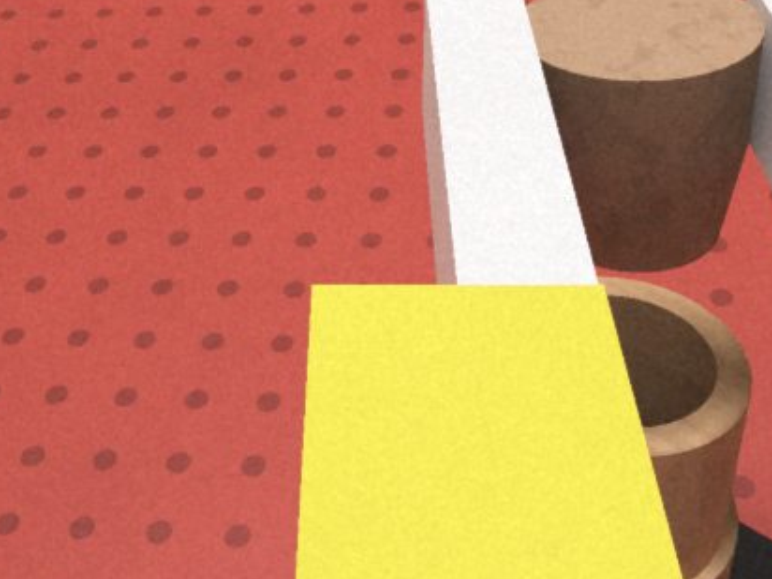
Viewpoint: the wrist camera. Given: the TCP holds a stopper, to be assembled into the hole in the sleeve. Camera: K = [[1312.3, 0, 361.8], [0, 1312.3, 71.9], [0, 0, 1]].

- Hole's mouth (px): (618, 357)
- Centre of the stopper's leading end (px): (634, 223)
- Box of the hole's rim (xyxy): [522, 295, 717, 427]
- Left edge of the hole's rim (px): (523, 340)
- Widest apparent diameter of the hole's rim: 197 px
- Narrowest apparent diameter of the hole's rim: 129 px
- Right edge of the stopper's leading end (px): (719, 229)
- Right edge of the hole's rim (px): (717, 373)
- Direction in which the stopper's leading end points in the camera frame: [0.08, 0.89, 0.46]
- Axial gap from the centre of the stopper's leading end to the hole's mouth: 30 mm
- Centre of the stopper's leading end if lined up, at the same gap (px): (641, 181)
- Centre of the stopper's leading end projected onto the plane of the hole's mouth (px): (611, 403)
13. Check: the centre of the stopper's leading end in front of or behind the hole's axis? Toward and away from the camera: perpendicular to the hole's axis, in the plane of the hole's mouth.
In front
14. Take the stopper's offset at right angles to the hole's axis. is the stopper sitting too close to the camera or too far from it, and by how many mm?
too close to the camera, 9 mm
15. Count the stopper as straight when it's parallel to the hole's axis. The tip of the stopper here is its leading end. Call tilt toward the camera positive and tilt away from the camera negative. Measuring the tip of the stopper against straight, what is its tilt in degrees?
+1.5°
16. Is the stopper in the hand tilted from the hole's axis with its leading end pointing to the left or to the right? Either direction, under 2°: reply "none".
Right
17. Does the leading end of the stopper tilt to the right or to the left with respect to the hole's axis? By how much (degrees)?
5.1° right
